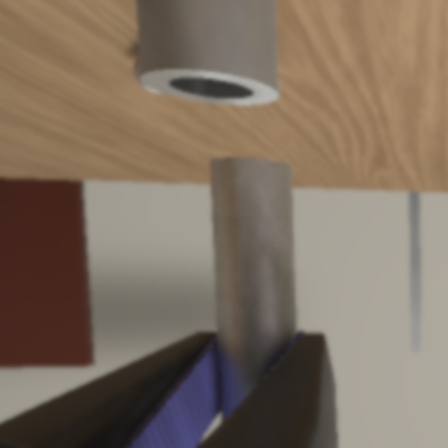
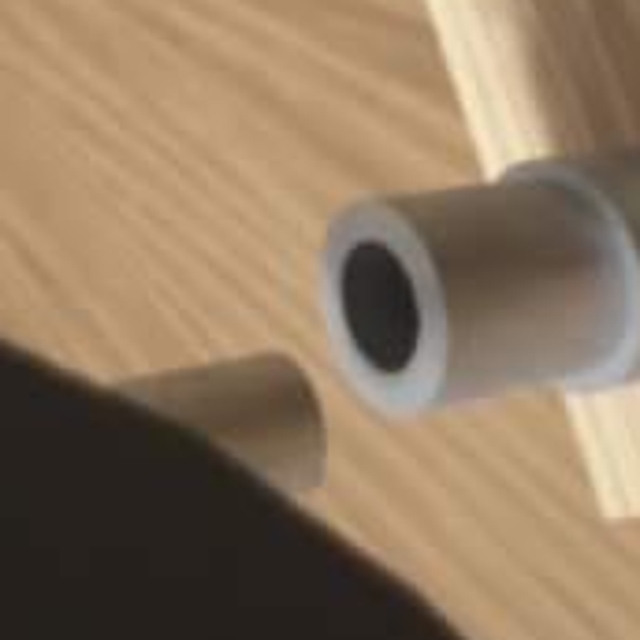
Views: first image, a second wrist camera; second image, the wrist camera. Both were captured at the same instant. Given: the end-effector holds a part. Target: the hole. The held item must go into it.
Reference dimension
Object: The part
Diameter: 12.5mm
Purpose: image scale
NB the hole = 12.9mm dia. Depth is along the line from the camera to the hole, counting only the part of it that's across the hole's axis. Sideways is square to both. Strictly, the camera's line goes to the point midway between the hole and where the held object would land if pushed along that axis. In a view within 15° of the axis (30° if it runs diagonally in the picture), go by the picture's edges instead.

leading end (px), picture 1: (251, 164)
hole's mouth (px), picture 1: (212, 88)
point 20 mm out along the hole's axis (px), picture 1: (217, 209)
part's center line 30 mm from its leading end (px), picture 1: (258, 345)
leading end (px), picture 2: (287, 421)
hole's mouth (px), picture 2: (378, 305)
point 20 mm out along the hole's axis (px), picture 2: (203, 337)
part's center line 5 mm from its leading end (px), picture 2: (241, 432)
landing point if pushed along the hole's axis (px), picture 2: (399, 396)
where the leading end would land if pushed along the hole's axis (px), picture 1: (248, 83)
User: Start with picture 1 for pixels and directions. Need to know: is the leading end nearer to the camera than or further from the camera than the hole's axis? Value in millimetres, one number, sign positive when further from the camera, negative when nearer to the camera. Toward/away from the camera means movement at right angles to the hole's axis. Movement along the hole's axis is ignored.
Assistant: -6.5
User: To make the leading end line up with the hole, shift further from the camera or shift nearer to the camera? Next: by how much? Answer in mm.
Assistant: further, 6.5 mm
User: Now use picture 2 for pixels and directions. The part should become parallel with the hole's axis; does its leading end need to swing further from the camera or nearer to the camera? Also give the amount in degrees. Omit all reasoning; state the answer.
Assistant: 0°
